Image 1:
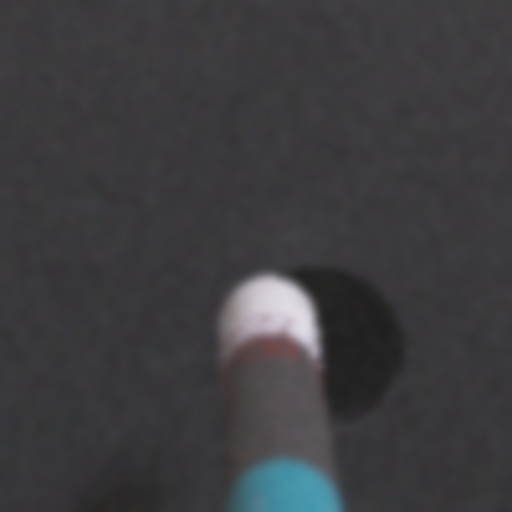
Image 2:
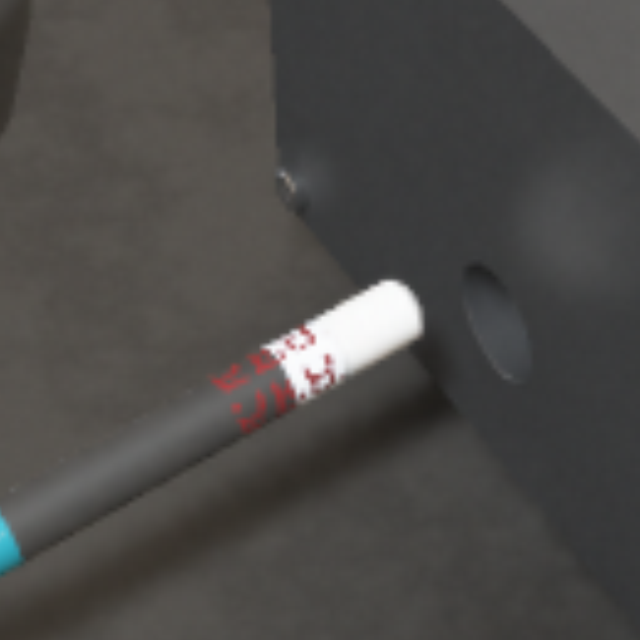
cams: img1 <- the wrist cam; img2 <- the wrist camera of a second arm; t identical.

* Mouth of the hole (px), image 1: [319, 350]
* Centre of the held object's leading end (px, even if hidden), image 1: [267, 320]
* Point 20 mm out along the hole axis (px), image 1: [319, 392]
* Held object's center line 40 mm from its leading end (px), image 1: [278, 455]
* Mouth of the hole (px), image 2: [495, 322]
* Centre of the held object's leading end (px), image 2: [409, 305]
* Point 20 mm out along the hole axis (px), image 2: [350, 388]
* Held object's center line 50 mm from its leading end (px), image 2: [36, 514]
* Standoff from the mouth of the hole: 8.7 mm
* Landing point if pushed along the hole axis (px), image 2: [471, 277]
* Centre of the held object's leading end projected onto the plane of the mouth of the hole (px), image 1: [269, 305]
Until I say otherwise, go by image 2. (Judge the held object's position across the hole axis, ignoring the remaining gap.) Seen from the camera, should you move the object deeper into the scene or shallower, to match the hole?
Shallower
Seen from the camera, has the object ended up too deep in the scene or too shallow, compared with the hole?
Too deep
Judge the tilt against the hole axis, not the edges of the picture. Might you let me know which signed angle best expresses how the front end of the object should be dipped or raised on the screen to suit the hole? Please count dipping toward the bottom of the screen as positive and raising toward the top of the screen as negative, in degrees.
+5°
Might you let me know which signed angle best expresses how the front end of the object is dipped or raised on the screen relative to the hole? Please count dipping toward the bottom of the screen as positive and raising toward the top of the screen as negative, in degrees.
-5°
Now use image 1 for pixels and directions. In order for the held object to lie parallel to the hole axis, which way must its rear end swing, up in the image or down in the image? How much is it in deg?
Up, 5°
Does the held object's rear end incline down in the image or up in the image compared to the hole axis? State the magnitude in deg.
Down, 5°
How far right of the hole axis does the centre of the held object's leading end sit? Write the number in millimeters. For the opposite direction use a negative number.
-4.7
